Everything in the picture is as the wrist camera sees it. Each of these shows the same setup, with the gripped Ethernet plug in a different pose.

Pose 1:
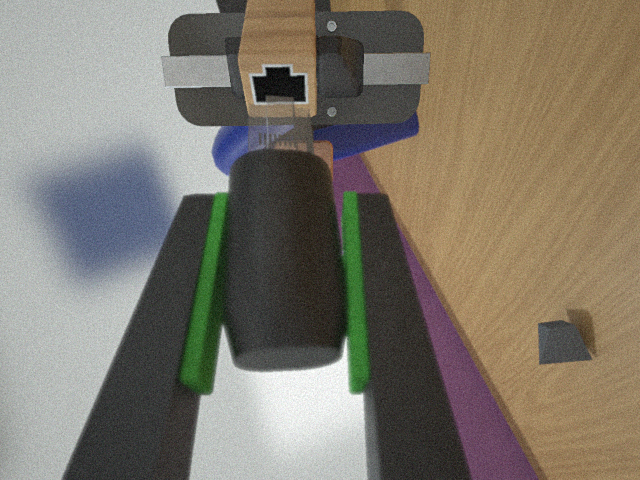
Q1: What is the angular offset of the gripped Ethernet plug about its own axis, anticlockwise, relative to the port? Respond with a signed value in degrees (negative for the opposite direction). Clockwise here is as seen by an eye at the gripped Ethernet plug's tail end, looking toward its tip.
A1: -9.1

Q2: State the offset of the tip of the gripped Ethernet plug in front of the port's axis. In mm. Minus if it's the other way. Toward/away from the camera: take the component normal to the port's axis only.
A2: 7

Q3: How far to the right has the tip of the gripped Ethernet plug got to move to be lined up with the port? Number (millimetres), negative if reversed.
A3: 0

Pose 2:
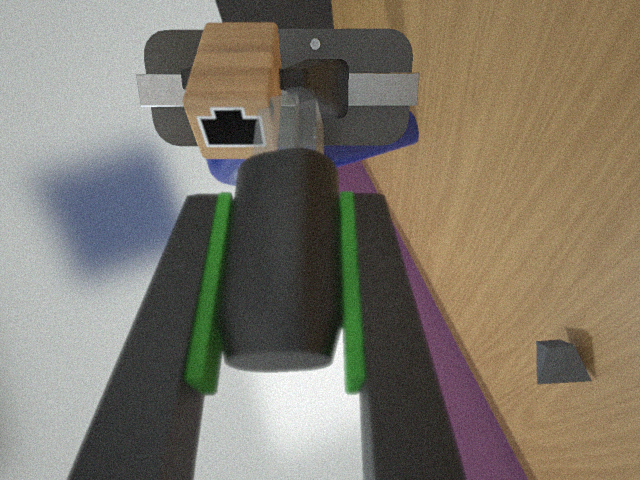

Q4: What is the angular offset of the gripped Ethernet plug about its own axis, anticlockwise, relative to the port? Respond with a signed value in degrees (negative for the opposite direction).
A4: 11.7

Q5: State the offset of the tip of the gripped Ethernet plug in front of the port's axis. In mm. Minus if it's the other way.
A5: 10

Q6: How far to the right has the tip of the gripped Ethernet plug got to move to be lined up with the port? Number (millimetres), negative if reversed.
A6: -11

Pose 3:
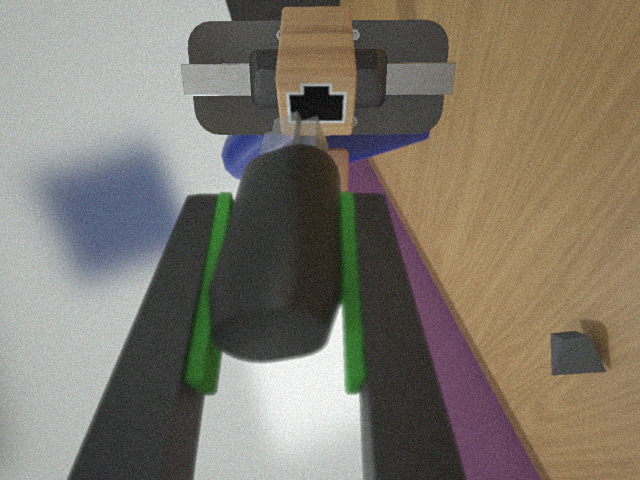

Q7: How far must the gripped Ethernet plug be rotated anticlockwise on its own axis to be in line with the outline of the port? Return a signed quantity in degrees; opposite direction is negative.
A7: -20.0

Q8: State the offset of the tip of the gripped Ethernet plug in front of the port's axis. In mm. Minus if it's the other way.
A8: 2

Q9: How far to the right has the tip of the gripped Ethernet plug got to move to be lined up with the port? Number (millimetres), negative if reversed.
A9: 4

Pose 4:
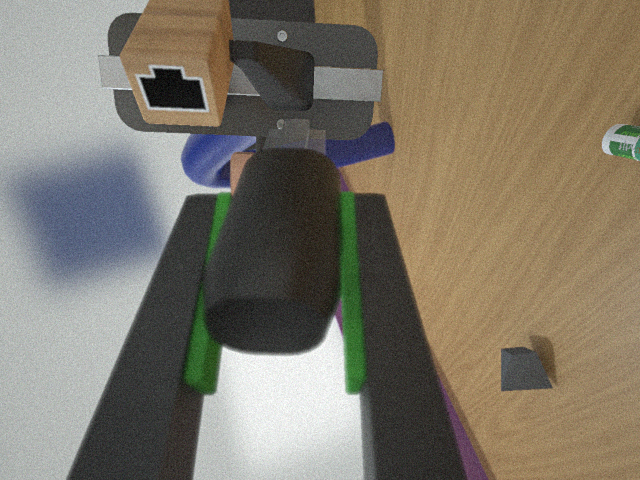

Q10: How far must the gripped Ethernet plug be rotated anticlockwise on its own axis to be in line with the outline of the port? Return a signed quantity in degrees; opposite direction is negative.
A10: -3.5

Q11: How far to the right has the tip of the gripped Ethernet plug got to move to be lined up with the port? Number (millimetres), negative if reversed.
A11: -27

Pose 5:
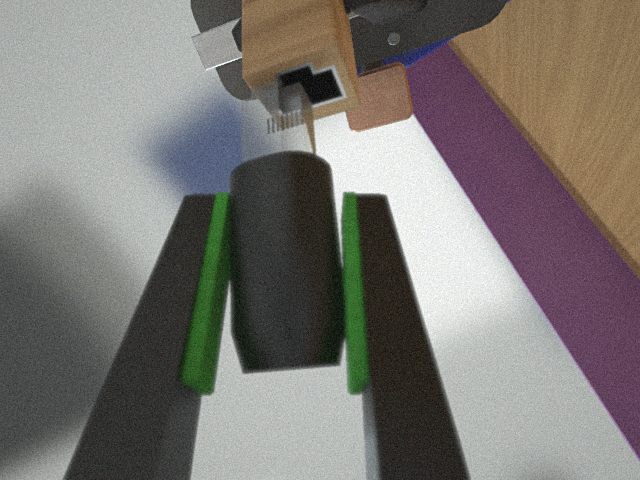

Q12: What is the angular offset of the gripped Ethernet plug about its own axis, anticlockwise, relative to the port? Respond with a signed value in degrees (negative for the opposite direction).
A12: -0.3

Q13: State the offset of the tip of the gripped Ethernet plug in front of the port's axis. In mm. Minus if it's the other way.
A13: -2

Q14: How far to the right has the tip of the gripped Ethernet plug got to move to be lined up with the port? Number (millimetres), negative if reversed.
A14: 5

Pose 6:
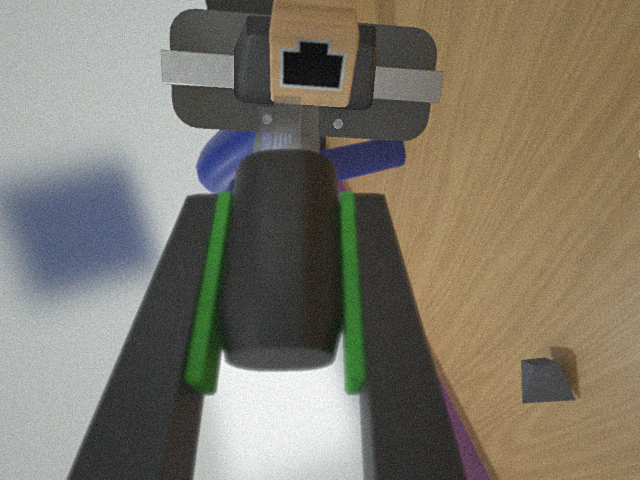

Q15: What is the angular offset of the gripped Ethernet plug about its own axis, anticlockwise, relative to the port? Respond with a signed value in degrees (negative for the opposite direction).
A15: 4.6

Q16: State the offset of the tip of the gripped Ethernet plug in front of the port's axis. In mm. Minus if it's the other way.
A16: -4

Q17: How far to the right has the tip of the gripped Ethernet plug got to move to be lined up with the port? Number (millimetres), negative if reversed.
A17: 4

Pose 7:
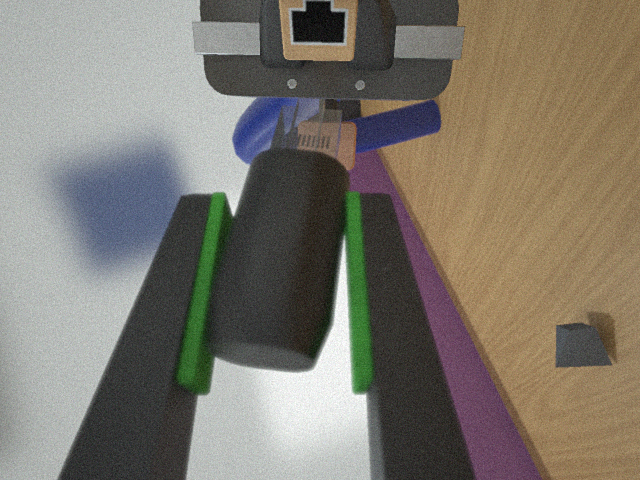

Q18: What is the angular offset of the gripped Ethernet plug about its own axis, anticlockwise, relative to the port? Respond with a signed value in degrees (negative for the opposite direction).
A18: 0.0

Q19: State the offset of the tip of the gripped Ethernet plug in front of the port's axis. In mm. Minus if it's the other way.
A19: -3

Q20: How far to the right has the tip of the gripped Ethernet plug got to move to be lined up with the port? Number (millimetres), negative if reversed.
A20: 0

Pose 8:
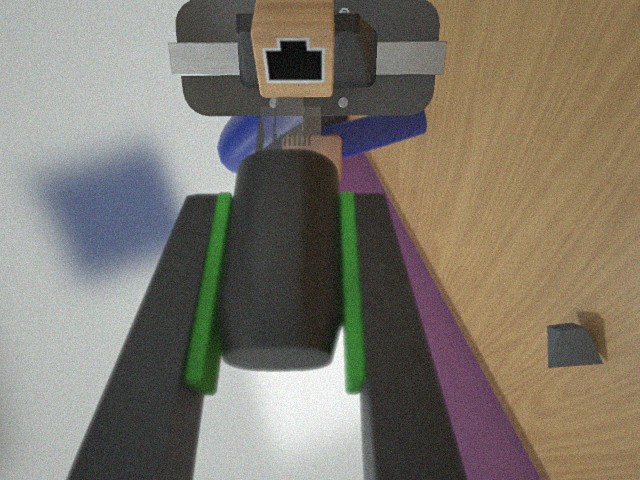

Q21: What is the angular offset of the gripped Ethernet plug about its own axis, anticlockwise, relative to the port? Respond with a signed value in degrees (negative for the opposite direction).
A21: 0.0

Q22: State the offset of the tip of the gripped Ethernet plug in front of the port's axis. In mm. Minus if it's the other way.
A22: 0

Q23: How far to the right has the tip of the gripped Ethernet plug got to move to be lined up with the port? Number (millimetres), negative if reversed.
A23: 0
